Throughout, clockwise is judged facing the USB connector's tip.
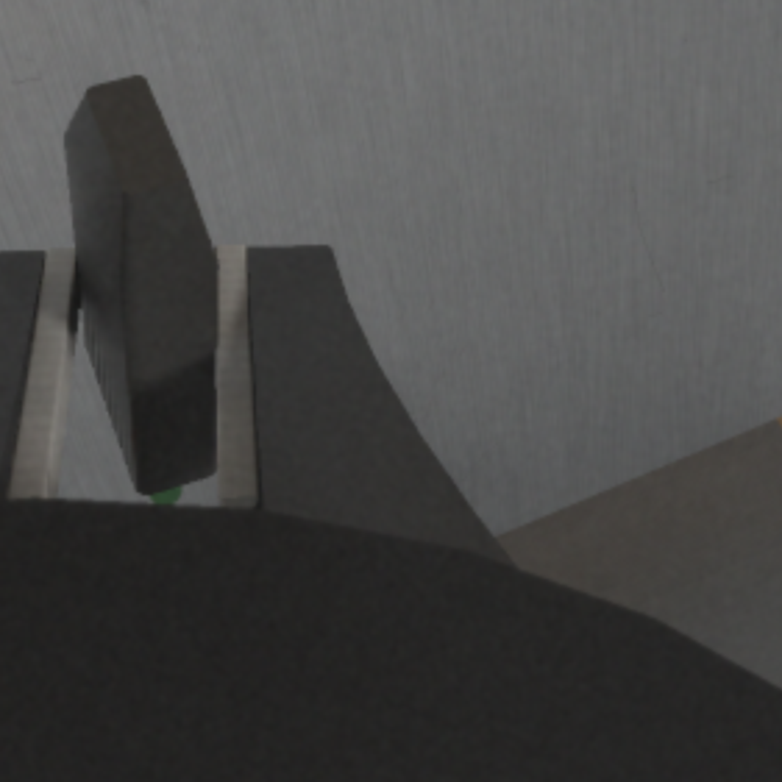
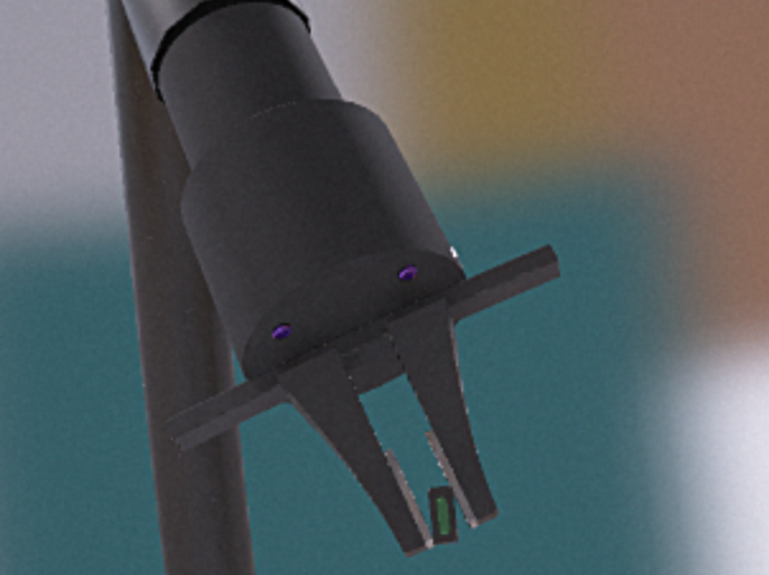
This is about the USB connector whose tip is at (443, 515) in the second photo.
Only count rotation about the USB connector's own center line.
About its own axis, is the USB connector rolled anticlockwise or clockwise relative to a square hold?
clockwise

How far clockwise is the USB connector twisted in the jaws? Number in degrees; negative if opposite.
+18
